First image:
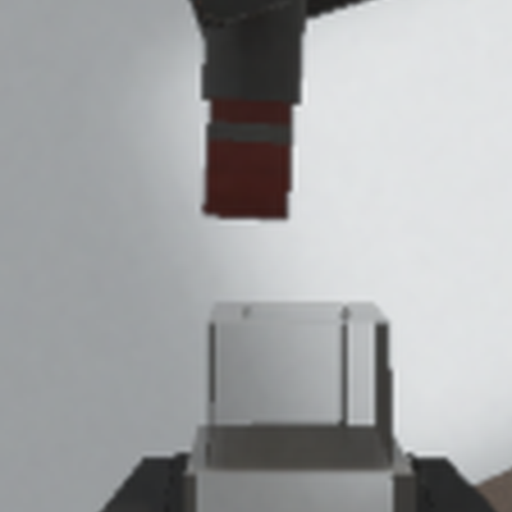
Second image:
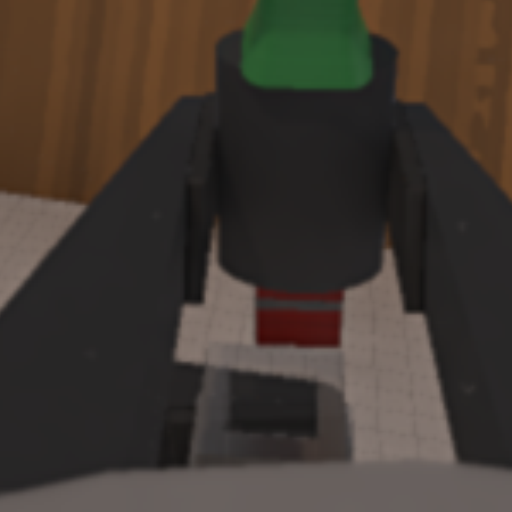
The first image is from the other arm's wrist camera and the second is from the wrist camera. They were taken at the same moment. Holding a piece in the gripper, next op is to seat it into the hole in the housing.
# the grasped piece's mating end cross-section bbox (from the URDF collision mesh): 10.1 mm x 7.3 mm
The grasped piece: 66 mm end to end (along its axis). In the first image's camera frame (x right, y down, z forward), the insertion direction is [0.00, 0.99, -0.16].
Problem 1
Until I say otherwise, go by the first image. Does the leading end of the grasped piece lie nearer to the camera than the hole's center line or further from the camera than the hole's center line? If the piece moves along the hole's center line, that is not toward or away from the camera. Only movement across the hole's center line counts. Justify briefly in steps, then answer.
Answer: The first image: tip at [244, 217], hole at [296, 311]
The second image: tip at [297, 320], hole at [273, 399]
Let g be the gap along the axis, d the offset away from the first image's camera, and s the offset to the right in the first image
s ≈ -4.4 mm
In the first image it looks 7.8 mm out along the axis: 0.99 g + 0.1 d = 7.8
In the second image it looks 2.7 mm across the axis (right is positive): 1.0 d - 0.04 s = 2.7
Solving: g = 7.6 mm, d = 2.5 mm
So: further
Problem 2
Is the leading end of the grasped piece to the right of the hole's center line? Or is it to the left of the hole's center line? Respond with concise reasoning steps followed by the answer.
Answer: Tip at [244, 217], hole at [296, 311]
Gap along the axis ≈ 7.6 mm
Pushed straight in, it lands at [244, 308]
Its miss has a component of 52.5 px to the left
Scale that way ≈ 11.93 px/mm
Offset = 52.5 / 11.93 = 4.4 mm
So: left
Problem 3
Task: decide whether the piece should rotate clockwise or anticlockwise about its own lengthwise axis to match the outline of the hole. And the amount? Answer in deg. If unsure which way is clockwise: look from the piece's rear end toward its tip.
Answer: 2 degrees clockwise
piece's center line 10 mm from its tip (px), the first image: [250, 99]
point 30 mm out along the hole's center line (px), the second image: [278, 196]
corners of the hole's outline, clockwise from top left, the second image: [231, 366], [319, 372], [317, 435], [224, 428]
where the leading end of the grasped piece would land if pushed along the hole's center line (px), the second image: [296, 367]
